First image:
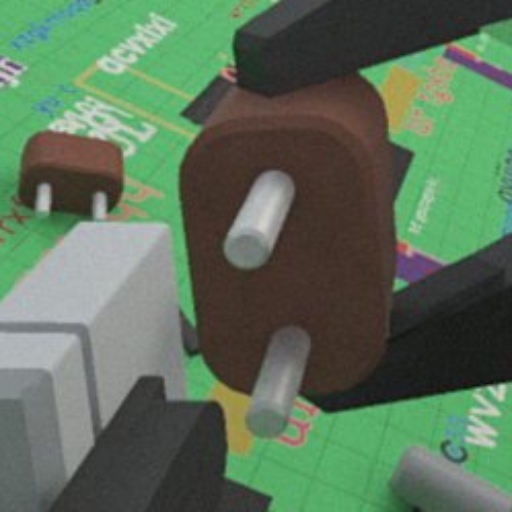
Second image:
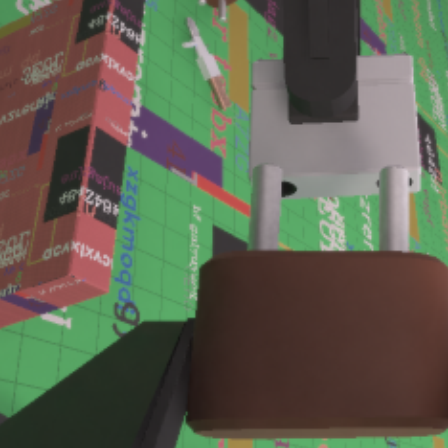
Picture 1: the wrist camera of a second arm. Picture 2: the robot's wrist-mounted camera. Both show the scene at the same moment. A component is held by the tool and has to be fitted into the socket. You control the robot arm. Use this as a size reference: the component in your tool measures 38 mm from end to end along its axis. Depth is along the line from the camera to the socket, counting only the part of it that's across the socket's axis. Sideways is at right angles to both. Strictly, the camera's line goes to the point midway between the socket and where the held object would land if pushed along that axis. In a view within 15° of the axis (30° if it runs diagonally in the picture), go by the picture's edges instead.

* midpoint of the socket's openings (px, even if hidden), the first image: (139, 349)
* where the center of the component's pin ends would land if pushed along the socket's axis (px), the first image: (249, 352)
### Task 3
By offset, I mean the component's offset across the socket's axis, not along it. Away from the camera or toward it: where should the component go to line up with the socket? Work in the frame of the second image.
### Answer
Away from it
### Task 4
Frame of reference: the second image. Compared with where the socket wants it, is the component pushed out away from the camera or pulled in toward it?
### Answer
Pulled in
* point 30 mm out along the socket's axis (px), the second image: (340, 367)
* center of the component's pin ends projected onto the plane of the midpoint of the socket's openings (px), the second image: (331, 154)
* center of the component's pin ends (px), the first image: (256, 338)
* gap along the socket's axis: 2.3 mm
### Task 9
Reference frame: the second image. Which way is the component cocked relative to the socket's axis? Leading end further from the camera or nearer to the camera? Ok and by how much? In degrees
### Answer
7° nearer
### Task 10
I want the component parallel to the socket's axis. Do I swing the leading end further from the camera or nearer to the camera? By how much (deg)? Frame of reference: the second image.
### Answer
7° further
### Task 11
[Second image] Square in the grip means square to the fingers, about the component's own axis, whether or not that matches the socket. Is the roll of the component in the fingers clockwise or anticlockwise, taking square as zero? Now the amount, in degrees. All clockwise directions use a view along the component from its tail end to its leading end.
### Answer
3° anticlockwise
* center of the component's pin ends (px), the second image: (331, 168)
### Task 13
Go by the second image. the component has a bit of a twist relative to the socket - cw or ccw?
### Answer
cw
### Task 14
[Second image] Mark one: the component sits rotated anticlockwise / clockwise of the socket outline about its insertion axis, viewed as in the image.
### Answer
clockwise
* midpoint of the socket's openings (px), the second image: (336, 186)
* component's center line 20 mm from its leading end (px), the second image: (327, 298)
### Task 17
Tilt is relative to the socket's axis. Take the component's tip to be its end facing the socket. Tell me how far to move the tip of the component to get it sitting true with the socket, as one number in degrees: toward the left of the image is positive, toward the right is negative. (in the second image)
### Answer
3°
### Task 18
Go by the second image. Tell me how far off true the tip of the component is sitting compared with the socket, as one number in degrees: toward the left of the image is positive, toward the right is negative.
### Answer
-3°
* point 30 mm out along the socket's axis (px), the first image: (239, 207)
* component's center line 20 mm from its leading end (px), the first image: (289, 248)
